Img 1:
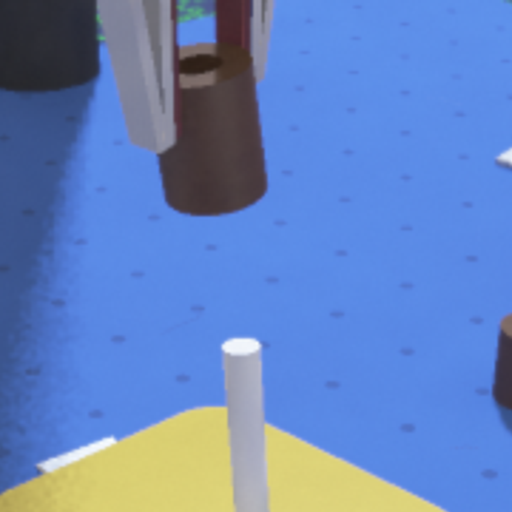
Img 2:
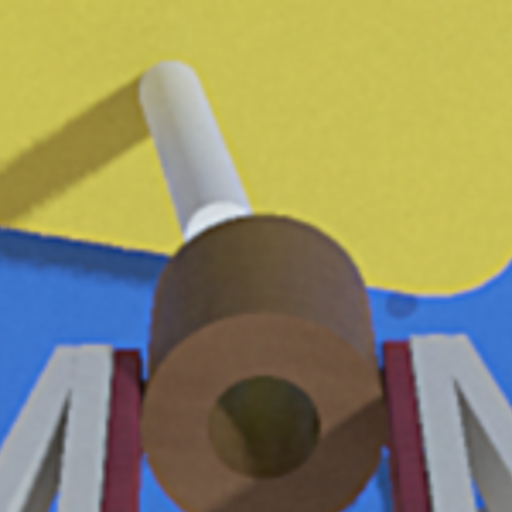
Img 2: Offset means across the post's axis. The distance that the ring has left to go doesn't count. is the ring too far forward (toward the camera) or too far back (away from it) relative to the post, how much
too far forward, 2.6 mm
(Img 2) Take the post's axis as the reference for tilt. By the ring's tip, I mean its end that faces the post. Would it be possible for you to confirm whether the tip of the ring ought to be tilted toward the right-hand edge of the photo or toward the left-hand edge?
It ought to be tilted toward the left-hand edge.
